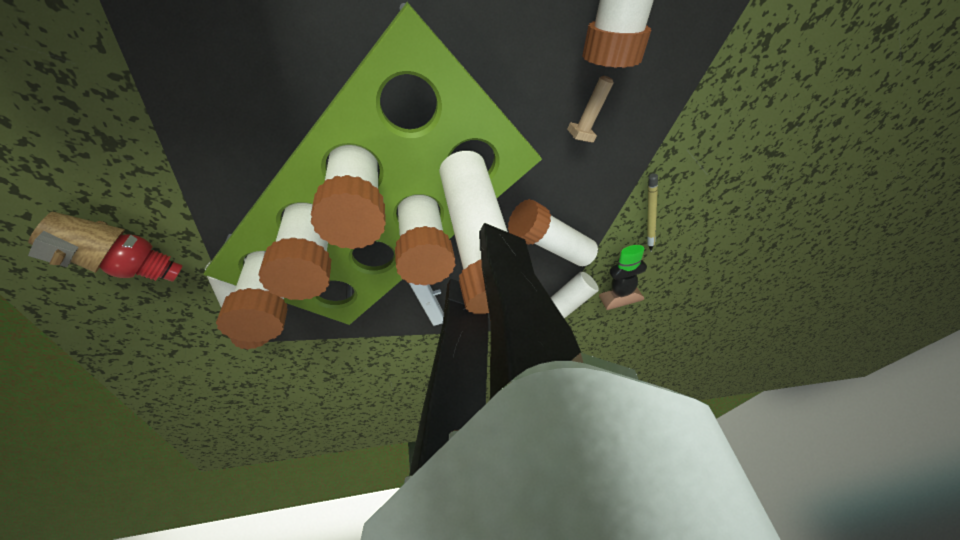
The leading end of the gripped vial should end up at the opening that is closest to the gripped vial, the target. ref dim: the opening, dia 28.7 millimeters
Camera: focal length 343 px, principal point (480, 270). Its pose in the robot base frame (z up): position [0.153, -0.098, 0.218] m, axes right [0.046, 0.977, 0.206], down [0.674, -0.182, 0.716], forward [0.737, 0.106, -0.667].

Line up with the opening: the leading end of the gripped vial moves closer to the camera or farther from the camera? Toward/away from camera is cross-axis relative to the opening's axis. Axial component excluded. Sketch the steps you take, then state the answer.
Tip at (461, 167), opening at (472, 164)
Gap along the axis ≈ 7.2 mm
Pushed straight in, it lands at (459, 161)
Its miss has a component of 7.9 px closer to the camera
Scale that way ≈ 1.52 px/mm
Offset = 7.9 / 1.52 = 5.2 mm
So: Farther
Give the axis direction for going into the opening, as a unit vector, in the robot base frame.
[0.00, 0.00, -1.00]
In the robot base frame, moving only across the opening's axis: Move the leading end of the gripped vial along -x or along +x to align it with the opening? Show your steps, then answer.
Move right ≈ 6.5 mm, along [-0.23, 0.97, 0.00]
Move farther from the camera ≈ 5.2 mm, along [0.97, 0.23, 0.00]
x: 6.5 × -0.23 + 5.2 × 0.97 = 3.5 mm
So: +x
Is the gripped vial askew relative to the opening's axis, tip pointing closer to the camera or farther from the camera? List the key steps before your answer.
If it were straight, the gripped vial would be seen about 31° from end-on
It's seen about 47° from end-on
Its rear end leans 47 - 31 = 16° farther from the camera, so its tip points closer to the camera
So: Closer
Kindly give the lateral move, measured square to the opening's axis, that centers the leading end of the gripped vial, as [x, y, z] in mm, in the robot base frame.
[3.5, 7.5, 0.0]
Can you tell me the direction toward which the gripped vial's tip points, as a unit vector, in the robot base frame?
[-0.28, -0.03, -0.96]
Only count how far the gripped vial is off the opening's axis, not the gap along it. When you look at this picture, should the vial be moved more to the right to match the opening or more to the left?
right
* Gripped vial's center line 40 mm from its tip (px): (478, 224)
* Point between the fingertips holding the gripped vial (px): (484, 263)
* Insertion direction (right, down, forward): [-0.21, -0.72, 0.67]
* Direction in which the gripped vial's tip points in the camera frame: [-0.24, -0.87, 0.44]
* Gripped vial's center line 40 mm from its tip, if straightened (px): (475, 209)
